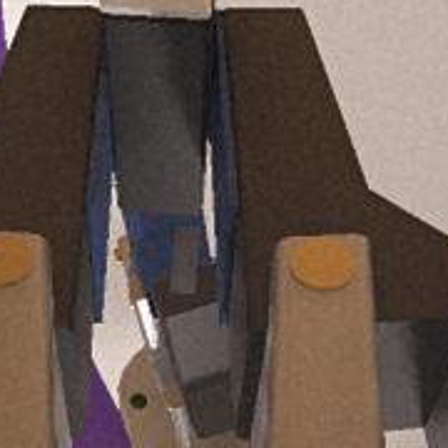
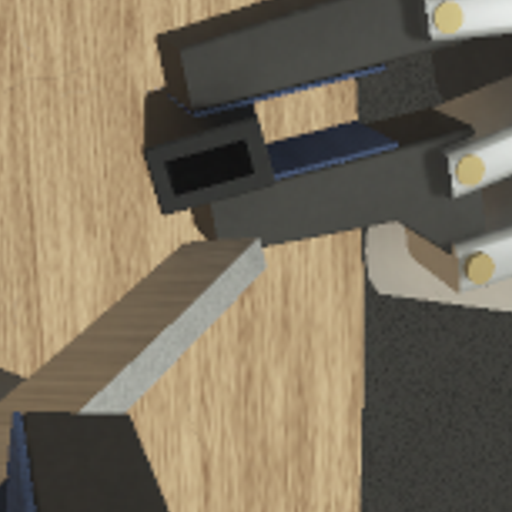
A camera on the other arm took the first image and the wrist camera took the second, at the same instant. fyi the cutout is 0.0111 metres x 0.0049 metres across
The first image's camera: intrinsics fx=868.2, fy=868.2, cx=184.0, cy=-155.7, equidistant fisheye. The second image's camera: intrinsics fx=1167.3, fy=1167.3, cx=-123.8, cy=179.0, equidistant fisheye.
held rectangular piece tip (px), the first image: (185, 260)
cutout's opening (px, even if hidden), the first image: (166, 159)
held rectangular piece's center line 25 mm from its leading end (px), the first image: (186, 256)
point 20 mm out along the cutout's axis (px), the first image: (167, 240)
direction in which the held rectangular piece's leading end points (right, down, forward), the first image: [-0.01, -0.44, -0.90]
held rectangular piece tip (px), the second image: (224, 254)
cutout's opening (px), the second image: (209, 168)
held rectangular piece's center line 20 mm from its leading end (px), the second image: (134, 339)
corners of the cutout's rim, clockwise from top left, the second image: (163, 162), (245, 138), (255, 173), (174, 196)
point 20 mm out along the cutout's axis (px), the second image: (216, 218)
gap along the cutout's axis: 25 mm
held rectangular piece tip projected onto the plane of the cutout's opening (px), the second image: (214, 185)
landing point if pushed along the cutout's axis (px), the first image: (186, 161)
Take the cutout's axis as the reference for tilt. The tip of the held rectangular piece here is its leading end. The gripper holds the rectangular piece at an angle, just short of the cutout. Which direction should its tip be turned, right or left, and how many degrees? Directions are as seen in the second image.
Left, 30 degrees
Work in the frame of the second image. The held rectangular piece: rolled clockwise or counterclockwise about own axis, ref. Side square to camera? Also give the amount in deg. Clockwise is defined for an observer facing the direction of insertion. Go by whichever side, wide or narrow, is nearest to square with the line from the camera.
34° clockwise
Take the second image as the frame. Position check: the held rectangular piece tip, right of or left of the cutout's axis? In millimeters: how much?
0 mm
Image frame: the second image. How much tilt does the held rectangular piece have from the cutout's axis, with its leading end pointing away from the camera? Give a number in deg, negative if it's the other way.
-3
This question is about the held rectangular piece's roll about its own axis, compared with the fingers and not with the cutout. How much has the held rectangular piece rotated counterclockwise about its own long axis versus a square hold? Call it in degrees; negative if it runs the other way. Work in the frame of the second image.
27
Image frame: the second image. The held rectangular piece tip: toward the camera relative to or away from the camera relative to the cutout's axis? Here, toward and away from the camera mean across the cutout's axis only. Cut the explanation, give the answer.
away
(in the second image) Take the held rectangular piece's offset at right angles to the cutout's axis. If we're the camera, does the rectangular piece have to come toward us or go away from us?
toward us
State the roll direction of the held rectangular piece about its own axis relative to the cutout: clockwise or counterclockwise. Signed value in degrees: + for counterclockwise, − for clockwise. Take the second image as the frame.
0
